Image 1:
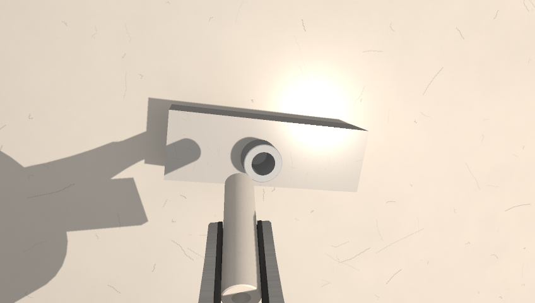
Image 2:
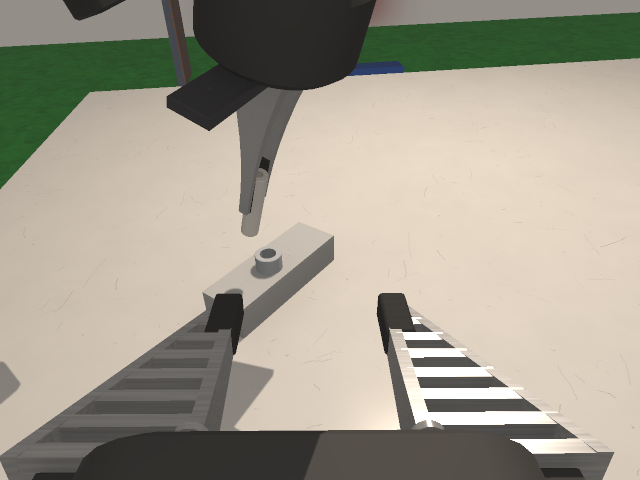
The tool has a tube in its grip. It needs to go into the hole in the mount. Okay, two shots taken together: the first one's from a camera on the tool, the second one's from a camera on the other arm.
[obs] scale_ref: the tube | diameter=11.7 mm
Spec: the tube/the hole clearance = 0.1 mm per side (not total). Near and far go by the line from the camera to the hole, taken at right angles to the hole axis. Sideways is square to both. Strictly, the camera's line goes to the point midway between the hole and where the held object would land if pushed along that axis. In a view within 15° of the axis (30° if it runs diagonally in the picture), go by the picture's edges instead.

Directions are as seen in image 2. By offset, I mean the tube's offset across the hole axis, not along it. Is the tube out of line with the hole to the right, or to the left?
left

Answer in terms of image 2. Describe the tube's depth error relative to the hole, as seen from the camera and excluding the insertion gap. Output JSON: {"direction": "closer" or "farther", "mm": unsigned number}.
{"direction": "closer", "mm": 12.0}

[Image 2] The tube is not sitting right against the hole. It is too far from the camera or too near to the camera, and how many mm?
Too near to the camera, by 12.0 mm.

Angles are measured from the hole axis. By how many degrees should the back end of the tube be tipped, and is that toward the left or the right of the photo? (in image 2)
11°, toward the left.

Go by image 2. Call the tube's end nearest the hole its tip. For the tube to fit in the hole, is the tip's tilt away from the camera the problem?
Yes

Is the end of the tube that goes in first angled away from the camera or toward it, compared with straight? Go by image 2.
away

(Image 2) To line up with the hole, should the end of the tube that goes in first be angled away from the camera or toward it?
toward
